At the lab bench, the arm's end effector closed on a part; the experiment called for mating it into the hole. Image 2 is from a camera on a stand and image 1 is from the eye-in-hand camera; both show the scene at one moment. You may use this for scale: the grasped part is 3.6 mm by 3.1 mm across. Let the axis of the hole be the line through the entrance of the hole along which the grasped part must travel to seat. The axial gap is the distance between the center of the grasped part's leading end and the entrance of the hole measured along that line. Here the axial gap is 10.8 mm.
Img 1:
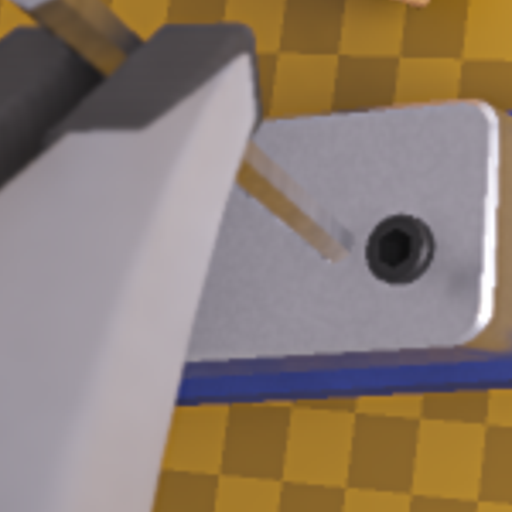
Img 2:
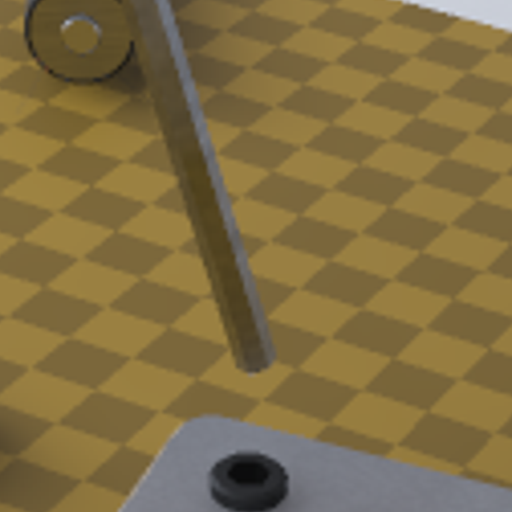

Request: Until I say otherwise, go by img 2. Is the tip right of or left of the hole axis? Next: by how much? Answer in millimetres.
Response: Right, 0.5 mm

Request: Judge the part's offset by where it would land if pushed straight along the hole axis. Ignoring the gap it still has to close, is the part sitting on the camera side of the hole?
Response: No

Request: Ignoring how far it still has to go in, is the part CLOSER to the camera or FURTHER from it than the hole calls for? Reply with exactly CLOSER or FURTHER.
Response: FURTHER

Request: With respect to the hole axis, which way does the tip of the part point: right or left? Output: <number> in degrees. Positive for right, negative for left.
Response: 16

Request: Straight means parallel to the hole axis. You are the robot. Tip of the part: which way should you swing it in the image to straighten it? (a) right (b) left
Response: b

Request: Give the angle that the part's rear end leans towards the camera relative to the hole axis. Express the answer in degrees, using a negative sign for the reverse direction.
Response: -2
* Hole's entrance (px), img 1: (394, 247)
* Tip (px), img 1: (336, 245)
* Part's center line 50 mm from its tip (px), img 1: (148, 81)
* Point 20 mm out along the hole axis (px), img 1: (283, 215)
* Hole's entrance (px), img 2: (248, 473)
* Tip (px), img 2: (257, 363)
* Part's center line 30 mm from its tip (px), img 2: (159, 49)
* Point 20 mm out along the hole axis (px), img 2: (252, 279)
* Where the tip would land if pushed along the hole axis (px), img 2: (255, 465)
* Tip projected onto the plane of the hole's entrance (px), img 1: (393, 261)

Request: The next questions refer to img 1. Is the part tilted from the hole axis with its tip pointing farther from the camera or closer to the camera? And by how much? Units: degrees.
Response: Farther, 14 deg
